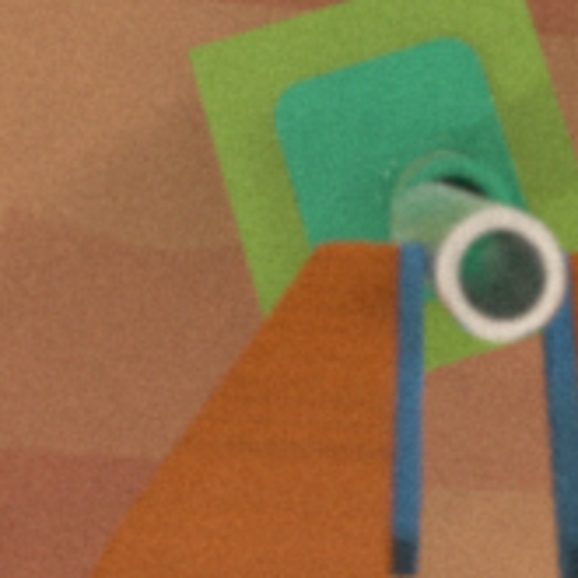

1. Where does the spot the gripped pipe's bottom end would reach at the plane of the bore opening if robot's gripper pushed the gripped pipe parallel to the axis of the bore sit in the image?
(423,213)

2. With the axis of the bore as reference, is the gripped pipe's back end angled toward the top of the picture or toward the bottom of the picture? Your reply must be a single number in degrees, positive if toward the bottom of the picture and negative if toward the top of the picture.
-1.1

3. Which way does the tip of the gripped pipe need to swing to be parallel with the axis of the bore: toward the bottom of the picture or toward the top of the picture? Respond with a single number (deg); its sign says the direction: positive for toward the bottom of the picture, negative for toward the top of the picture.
-1.1

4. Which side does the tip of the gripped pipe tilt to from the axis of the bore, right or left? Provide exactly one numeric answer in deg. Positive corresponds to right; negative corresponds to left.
-2.3

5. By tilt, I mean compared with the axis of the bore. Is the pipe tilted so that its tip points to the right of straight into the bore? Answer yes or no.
no

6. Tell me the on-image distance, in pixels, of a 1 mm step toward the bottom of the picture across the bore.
6.6

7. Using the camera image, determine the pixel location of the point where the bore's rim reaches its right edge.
(494,215)

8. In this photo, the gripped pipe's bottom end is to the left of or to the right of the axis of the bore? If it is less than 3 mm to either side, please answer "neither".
left

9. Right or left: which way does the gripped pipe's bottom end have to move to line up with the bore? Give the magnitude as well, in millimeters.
5.0 mm right

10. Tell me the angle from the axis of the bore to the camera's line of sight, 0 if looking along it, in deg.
6.0

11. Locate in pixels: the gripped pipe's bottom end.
(432,226)

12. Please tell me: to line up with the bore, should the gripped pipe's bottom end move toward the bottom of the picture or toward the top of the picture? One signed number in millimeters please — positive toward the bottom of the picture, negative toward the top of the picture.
+0.4

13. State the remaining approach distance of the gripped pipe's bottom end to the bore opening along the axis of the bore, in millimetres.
Can't tell exactly from nearly end-on: about 14 to 37 mm. A side view would help.

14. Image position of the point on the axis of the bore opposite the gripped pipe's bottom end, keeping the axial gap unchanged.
(468,229)

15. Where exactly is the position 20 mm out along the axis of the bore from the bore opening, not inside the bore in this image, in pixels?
(466,227)
